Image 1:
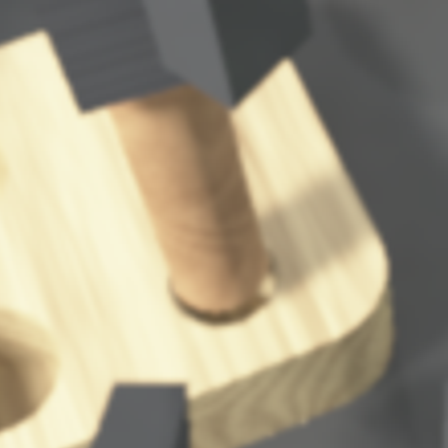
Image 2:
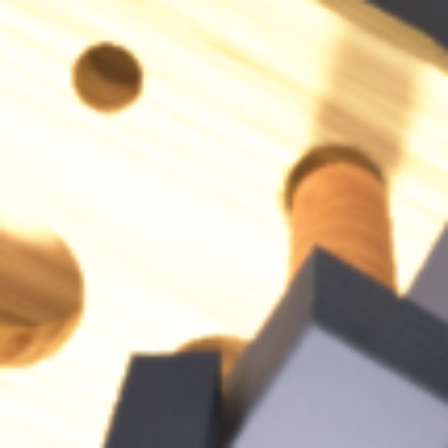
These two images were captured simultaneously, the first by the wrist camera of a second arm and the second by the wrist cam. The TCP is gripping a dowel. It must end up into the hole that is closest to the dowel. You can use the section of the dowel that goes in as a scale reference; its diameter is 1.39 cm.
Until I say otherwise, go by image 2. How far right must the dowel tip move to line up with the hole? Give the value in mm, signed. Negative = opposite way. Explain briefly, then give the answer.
Tip at (341, 212), hole at (334, 195)
Gap along the axis ≈ 5.4 mm
Pushed straight in, it lands at (341, 200)
Its miss has a component of 7.4 px right
Scale that way ≈ 7.05 px/mm
Offset = 7.4 / 7.05 = 1.0 mm
Answer: -1.0

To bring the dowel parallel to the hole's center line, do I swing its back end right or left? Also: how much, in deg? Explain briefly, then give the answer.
Tip at (341, 212)
50 mm back along its center line: (342, 346)
If it were straight, that would be at (342, 346)
The difference has a component of 0.0 px left
At about 8.99 px/mm, that's 0.0 / 8.99 = 0.0 mm
Its back end leans asin(0.0 / 50) = 0° that way
Answer: 0°

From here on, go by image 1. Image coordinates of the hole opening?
(223, 279)

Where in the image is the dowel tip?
(219, 267)

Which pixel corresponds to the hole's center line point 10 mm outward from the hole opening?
(212, 243)

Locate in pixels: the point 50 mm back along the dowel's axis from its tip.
(147, 38)

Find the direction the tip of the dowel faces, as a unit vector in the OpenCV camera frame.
[0.04, 0.46, 0.88]

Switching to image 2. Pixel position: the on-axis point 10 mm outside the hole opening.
(334, 217)

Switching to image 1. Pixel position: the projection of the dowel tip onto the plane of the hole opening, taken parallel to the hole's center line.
(225, 286)

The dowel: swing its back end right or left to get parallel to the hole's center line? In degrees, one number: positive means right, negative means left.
0
